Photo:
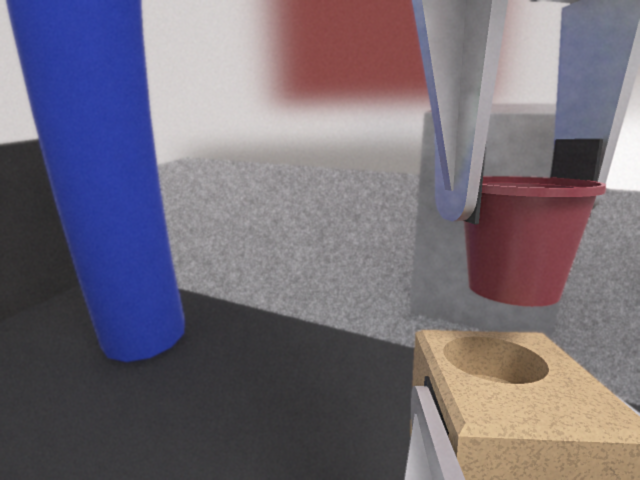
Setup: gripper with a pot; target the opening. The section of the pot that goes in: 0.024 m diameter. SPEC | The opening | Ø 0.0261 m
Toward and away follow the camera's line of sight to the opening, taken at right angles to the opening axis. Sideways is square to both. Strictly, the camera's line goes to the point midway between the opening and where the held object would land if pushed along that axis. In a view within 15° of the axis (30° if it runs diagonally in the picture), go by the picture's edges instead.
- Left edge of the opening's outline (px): (444,347)
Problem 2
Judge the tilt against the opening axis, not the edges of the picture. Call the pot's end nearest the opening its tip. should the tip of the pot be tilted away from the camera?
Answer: no
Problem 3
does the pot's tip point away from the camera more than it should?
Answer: yes
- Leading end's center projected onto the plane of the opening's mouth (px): (507,339)
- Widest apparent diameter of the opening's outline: 107 px
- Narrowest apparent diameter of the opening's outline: 42 px
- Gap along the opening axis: 15.5 mm
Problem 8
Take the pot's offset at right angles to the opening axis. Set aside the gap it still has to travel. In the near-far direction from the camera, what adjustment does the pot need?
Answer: Move it nearer the camera.
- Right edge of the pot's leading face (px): (560,296)
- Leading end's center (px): (512,290)
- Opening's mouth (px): (493,357)
